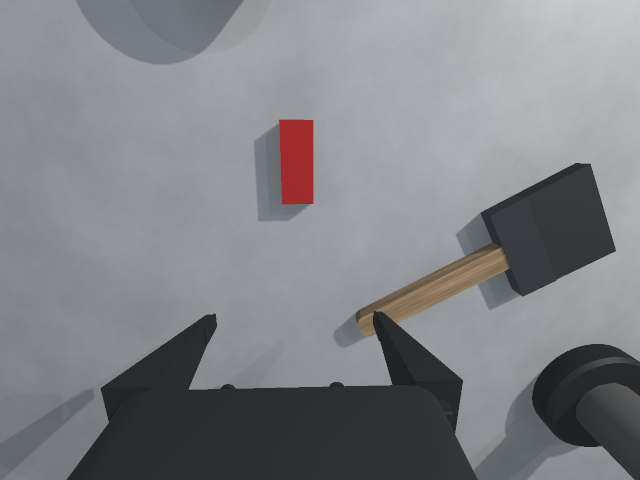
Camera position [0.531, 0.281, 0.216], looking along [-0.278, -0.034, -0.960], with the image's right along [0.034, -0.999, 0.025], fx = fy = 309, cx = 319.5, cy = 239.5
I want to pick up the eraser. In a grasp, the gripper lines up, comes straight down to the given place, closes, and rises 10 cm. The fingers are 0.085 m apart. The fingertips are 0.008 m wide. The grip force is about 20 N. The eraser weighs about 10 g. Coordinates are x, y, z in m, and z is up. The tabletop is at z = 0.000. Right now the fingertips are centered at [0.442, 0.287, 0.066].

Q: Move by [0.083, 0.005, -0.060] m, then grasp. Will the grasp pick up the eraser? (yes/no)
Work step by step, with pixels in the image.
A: Open fingertips: [228, 158] and [358, 157]
Their height above the table: 0.007 m
Way in: clear.
The fingers overlap it by 0.005 m from their tips.
Width at the pads: 0.020 m
Once gripped, the pads press on it head-on.
Weight: about 10 g
Center of mass: [297, 163], 0.004 m horizontally from the middle of where it's gripped
The pads can hold that.
Answer: yes

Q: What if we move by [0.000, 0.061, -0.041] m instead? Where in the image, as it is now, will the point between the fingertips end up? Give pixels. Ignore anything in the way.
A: [206, 285]

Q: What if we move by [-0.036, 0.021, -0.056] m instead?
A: [270, 322]

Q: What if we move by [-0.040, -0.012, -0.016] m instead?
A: [314, 362]

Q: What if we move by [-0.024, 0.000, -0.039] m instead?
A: [297, 320]

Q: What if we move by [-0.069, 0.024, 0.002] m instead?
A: [254, 422]

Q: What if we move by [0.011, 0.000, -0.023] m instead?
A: [297, 282]

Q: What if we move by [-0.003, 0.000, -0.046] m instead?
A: [298, 287]
